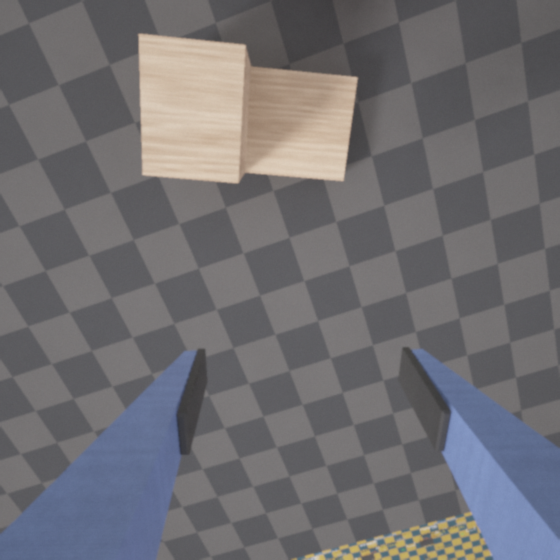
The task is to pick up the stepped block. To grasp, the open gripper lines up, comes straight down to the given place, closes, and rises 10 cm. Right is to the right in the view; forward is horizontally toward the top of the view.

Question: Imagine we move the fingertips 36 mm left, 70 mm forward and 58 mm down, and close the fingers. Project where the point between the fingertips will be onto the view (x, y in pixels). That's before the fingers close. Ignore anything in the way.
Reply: [194, 111]

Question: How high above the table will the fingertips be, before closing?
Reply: 51 mm

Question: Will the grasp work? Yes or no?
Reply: Yes

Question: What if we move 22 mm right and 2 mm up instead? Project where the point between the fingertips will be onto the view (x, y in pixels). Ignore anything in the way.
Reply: [380, 366]

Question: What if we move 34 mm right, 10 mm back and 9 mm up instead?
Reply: [426, 411]

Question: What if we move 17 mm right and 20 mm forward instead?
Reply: [366, 298]

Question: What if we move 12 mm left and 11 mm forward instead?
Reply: [263, 330]
